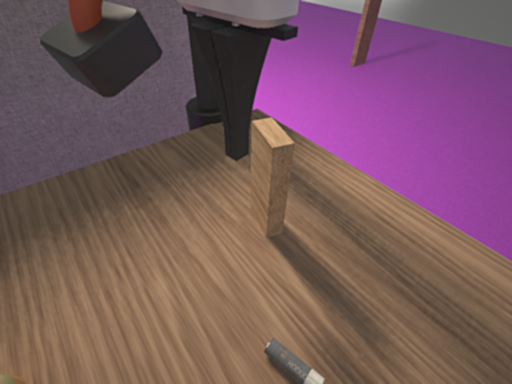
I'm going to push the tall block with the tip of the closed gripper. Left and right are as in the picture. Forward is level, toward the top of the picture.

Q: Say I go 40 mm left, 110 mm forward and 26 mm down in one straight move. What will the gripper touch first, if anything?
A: Nothing
